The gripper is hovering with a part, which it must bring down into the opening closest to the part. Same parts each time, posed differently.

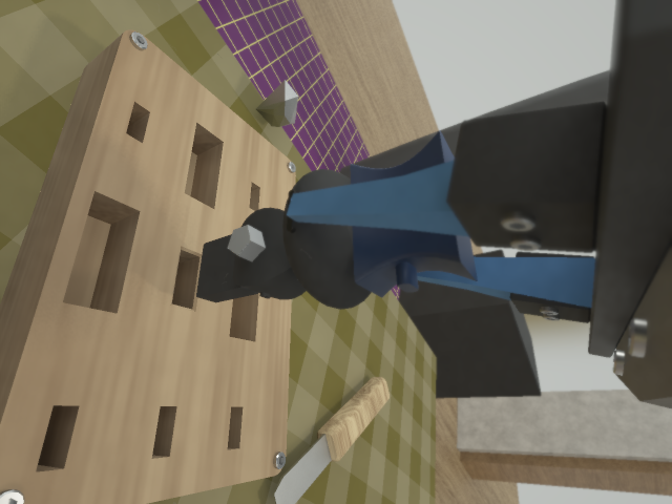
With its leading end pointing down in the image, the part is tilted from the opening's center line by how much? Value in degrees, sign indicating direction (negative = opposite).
0
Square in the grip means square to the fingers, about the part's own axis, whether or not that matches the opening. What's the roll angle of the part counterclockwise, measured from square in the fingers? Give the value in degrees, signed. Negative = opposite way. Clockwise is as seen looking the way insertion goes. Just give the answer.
0
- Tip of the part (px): [208, 273]
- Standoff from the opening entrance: 11 mm

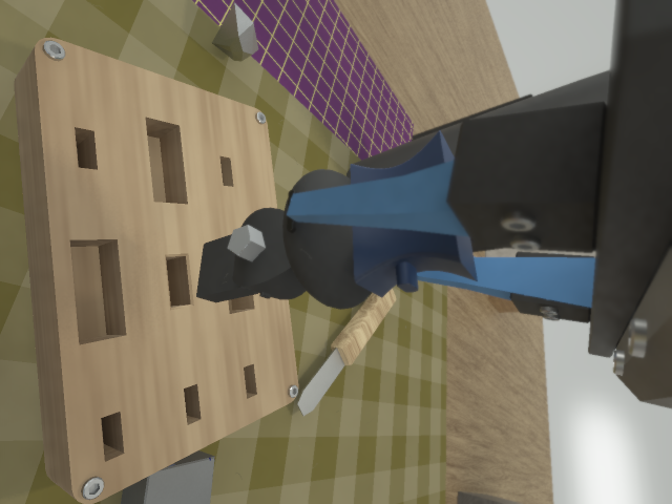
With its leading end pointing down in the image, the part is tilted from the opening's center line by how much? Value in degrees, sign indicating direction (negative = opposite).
4
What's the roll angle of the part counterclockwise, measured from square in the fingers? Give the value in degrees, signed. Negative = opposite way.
0
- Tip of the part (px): [208, 273]
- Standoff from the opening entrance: 30 mm

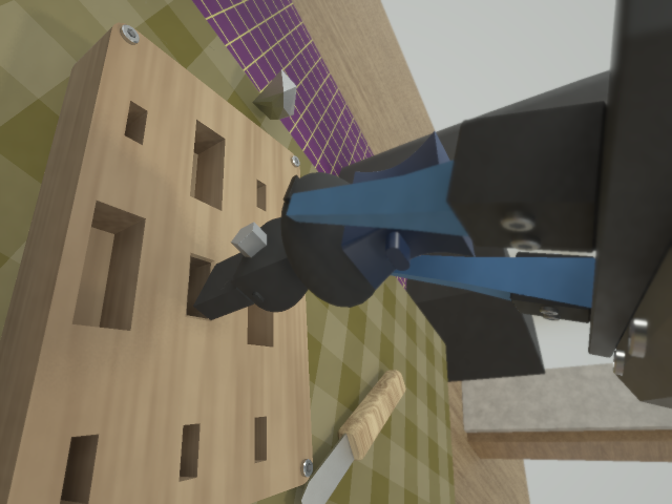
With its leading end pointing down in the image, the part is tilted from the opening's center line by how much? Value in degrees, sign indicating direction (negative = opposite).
5
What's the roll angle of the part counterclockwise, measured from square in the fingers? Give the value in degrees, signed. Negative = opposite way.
-25
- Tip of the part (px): [212, 291]
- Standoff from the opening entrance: 2 mm

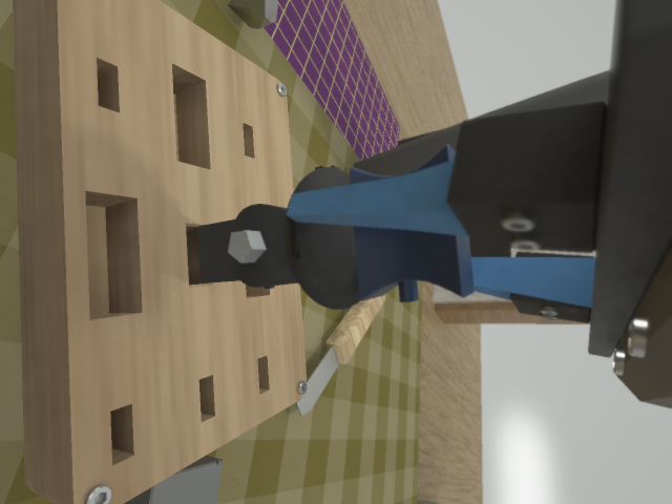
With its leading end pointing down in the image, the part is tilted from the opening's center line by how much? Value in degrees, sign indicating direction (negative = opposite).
0
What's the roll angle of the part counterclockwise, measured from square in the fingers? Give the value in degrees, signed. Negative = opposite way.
19
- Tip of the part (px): [207, 255]
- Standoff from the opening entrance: 4 mm

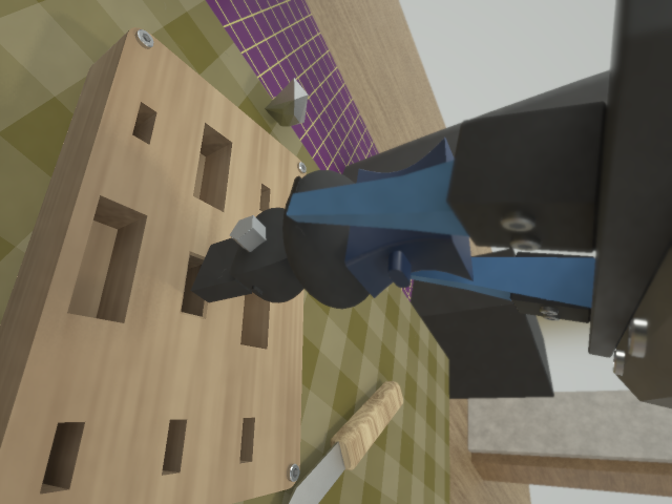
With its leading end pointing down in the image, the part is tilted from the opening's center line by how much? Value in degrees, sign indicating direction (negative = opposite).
-1
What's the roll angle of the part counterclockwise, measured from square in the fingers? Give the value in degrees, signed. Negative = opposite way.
-17
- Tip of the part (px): [208, 273]
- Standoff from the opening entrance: 4 mm
